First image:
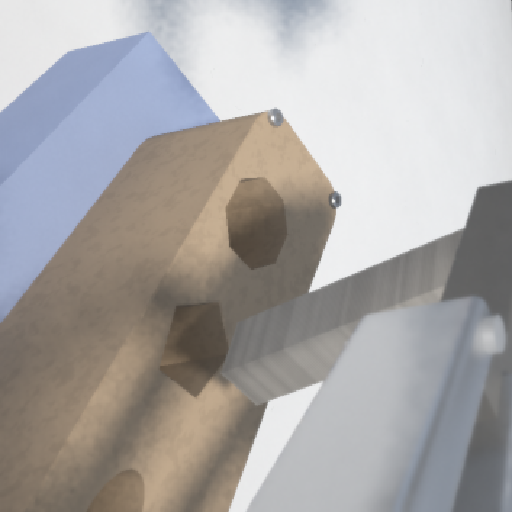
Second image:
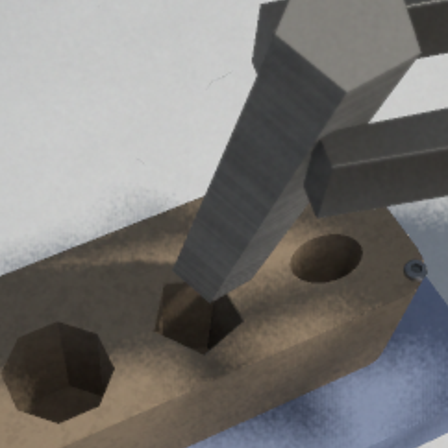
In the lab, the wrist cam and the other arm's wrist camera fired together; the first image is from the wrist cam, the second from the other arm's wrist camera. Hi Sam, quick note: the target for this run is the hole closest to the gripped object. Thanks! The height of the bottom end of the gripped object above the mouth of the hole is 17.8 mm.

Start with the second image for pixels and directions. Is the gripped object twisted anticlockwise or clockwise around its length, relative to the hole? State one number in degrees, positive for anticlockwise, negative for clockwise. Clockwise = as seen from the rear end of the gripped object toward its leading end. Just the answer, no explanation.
-11.5
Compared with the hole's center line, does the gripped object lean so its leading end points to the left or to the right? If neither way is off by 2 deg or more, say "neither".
left
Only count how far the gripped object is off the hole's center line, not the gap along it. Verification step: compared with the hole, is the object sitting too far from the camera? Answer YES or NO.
YES
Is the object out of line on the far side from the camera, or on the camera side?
On the far side from the camera, 5.4 mm.
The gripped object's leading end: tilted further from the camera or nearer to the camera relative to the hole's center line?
further
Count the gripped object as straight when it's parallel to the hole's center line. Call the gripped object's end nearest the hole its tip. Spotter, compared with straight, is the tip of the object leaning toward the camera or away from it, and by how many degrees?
Away from the camera, 13.1°
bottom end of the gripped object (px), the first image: [257, 359]
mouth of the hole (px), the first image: [198, 344]
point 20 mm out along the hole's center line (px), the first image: [266, 332]
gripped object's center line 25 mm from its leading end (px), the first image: [332, 329]
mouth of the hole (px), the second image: [196, 312]
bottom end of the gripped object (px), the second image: [212, 262]
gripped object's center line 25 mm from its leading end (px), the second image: [232, 228]
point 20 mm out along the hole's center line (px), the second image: [200, 274]
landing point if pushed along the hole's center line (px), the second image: [208, 297]
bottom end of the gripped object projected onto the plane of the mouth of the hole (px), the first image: [196, 369]
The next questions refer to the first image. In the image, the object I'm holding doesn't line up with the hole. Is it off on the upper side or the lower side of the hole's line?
lower
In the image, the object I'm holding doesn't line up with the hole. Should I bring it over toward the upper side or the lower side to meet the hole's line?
upper
